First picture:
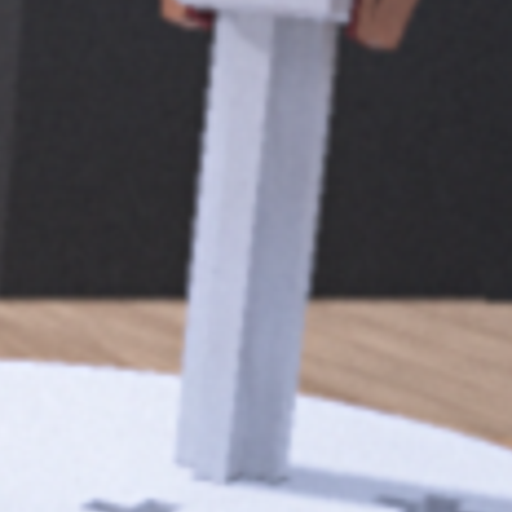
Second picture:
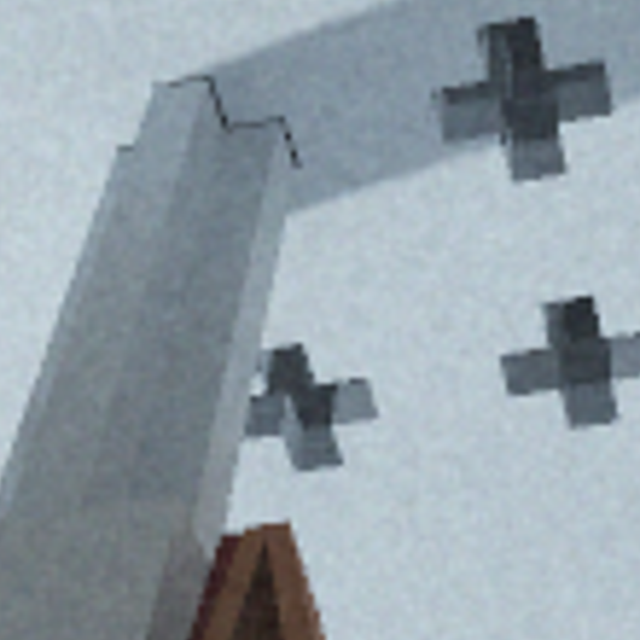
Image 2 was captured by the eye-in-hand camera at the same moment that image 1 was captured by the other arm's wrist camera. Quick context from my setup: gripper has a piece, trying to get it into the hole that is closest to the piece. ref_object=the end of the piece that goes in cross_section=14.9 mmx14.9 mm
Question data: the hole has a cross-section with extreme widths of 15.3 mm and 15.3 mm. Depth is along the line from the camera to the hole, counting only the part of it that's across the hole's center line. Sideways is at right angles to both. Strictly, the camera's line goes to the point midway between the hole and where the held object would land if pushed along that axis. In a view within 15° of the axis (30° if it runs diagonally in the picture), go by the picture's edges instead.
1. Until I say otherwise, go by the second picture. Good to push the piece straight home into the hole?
Yes. It's lined up and straight, so guide it straight in.
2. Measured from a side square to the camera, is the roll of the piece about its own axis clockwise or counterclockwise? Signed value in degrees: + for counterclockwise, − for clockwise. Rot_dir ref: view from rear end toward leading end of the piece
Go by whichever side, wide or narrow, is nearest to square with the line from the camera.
31
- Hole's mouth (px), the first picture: (231, 469)
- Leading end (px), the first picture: (230, 468)
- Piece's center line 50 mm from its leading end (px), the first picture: (269, 99)
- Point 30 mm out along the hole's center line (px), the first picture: (254, 252)
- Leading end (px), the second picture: (206, 159)
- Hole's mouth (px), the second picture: (209, 158)
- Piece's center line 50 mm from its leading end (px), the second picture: (106, 522)
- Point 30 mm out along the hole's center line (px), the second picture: (156, 352)
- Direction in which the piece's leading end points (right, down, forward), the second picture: [-0.03, -0.65, 0.76]
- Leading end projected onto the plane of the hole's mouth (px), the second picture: (207, 158)
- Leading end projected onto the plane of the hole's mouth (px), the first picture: (230, 469)
